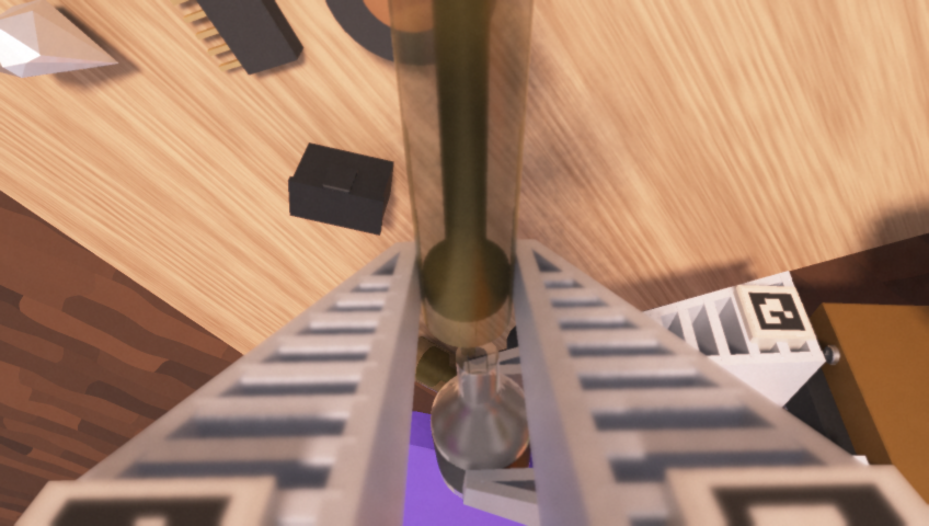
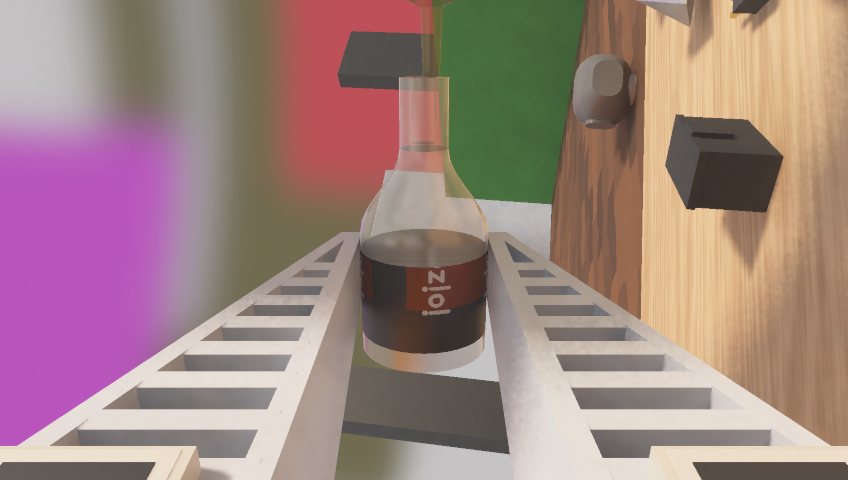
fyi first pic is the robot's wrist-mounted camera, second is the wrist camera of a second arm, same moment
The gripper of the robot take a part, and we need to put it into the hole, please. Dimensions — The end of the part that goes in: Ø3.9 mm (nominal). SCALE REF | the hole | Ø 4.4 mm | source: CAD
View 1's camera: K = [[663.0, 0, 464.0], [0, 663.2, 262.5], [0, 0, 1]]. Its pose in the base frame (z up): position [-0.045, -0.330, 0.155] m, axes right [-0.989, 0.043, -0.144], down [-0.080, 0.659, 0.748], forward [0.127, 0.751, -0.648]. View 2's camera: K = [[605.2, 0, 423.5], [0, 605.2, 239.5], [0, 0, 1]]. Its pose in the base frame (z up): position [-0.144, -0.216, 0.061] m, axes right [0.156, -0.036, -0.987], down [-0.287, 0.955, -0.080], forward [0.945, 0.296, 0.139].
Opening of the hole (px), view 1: [477, 355]
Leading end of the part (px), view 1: [467, 350]
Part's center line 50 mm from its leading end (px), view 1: [464, 177]
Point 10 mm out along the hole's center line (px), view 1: [475, 329]
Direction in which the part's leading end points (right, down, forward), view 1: [0.01, 0.63, 0.78]
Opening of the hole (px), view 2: [423, 77]
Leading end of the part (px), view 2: [431, 75]
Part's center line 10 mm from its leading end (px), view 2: [431, 18]
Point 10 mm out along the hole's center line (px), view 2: [423, 18]
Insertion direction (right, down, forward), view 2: [0.00, 0.96, 0.29]
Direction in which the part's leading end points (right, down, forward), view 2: [0.00, 0.95, 0.32]
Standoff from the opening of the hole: 0 mm
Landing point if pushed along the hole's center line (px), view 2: [431, 76]
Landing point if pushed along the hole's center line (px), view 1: [467, 350]
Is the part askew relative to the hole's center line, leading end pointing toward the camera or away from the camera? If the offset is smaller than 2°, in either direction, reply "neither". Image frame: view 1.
neither
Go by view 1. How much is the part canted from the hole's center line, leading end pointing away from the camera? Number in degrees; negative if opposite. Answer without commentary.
0
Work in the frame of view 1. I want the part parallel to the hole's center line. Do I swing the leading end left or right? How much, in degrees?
Right, 2°
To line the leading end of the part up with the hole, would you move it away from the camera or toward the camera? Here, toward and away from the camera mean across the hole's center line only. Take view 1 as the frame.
Toward
